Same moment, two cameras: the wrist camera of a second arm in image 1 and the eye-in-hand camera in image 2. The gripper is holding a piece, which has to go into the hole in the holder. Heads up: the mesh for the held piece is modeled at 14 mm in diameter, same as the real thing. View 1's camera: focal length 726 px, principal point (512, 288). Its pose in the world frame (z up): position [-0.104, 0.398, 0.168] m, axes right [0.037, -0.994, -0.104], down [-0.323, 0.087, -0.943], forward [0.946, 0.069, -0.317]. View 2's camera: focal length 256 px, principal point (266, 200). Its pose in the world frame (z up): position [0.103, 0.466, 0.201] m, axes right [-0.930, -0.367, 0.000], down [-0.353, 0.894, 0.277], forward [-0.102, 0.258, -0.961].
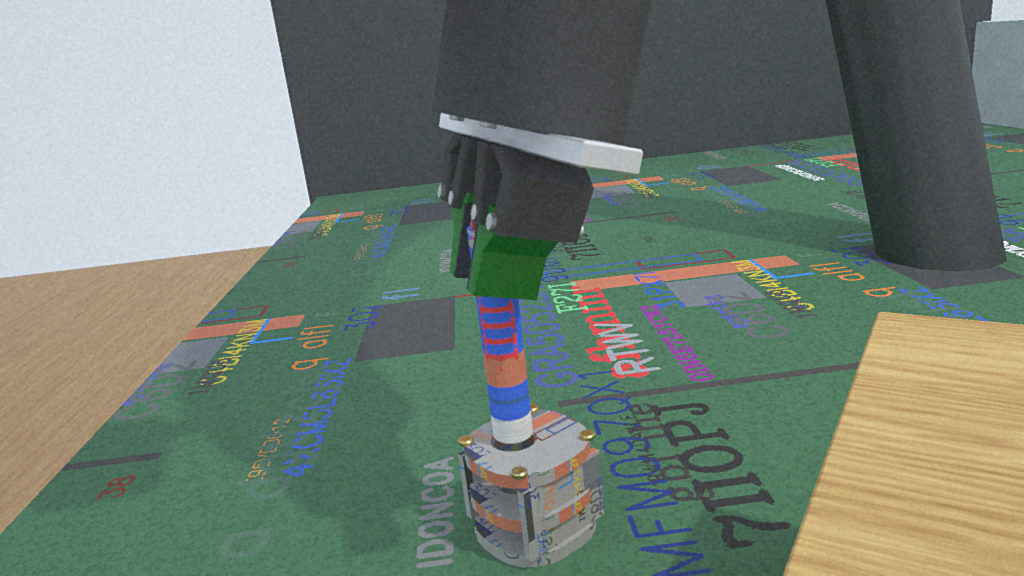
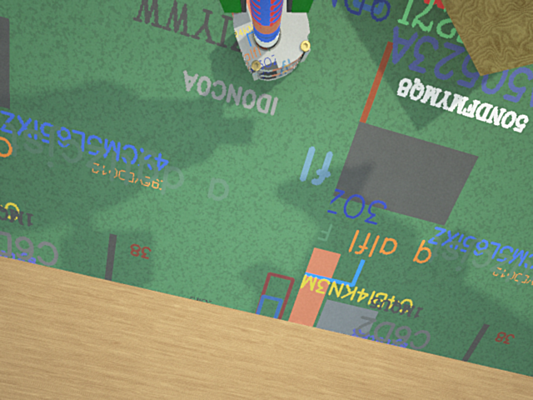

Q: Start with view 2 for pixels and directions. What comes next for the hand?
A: It's lined up and straight, so guide it straight in.
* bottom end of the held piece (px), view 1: (513, 435)
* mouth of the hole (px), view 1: (513, 438)
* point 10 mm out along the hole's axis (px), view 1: (510, 413)
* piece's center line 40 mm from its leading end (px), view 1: (501, 330)
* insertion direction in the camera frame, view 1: [0.10, 0.94, 0.32]
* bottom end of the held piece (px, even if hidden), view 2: (266, 33)
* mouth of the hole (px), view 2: (266, 34)
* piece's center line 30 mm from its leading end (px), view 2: (266, 10)
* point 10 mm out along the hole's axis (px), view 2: (266, 28)
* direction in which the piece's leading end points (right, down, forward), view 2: [0.00, -0.28, 0.96]
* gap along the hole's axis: 2 mm
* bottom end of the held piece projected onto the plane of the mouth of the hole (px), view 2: (266, 34)
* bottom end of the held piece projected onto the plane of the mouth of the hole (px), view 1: (513, 438)
